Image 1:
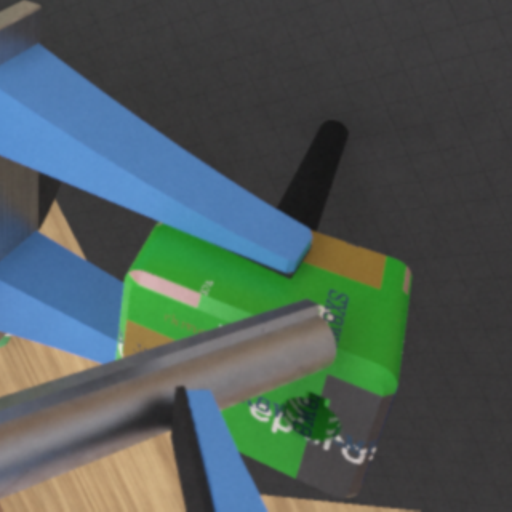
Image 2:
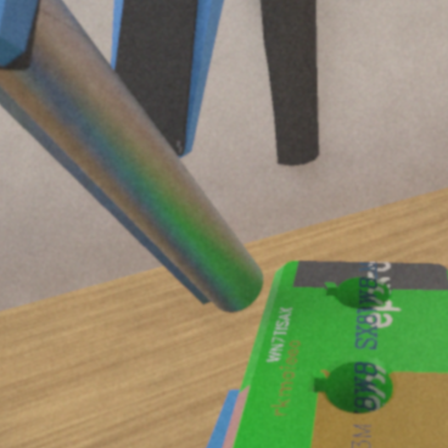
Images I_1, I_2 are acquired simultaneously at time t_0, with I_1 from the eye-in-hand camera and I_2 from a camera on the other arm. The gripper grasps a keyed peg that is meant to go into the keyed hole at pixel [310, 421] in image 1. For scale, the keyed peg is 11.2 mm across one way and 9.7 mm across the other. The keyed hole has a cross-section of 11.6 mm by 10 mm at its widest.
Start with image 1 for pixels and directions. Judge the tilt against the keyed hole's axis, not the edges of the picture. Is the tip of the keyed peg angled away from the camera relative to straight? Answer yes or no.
yes
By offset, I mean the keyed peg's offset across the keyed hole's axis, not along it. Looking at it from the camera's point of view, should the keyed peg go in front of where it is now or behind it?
behind
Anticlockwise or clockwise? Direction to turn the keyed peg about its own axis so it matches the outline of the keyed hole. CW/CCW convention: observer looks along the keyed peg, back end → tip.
clockwise
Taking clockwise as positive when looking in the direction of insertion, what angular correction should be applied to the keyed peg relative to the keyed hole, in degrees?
16°
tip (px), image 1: (310, 338)
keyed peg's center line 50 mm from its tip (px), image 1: (57, 430)
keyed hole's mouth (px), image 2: (362, 289)
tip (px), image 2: (237, 285)
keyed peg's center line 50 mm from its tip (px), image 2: (80, 100)
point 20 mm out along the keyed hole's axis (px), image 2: (363, 189)
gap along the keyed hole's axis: 3 mm
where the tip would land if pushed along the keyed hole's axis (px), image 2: (237, 299)
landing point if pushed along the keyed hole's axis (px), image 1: (314, 326)
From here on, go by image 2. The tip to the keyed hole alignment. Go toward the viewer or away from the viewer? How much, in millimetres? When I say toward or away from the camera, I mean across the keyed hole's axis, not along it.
0 mm
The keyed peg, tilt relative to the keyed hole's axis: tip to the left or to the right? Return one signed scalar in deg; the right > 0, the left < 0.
15
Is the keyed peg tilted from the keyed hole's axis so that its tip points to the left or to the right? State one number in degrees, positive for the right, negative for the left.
15
